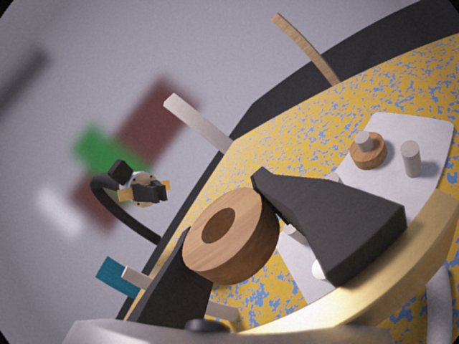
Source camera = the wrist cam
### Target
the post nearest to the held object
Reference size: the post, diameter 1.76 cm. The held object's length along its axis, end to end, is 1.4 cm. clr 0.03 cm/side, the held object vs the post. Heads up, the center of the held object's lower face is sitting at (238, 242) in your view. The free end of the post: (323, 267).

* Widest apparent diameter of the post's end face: 25 px
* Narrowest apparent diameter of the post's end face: 20 px
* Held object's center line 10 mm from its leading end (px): (223, 230)
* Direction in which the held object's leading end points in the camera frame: [0.62, 0.70, 0.35]
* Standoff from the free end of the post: 71.6 mm
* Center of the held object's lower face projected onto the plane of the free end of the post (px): (313, 279)
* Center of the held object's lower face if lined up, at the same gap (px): (252, 223)
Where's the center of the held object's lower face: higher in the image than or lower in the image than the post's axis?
Lower
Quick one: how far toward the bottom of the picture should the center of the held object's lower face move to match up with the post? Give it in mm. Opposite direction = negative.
-4.9
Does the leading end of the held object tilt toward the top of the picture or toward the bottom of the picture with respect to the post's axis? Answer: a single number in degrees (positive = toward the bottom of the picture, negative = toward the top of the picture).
1
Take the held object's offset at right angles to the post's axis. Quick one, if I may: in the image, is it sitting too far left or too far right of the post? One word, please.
left
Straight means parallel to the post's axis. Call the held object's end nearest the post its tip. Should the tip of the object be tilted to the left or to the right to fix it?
The tip should be tilted to the right.
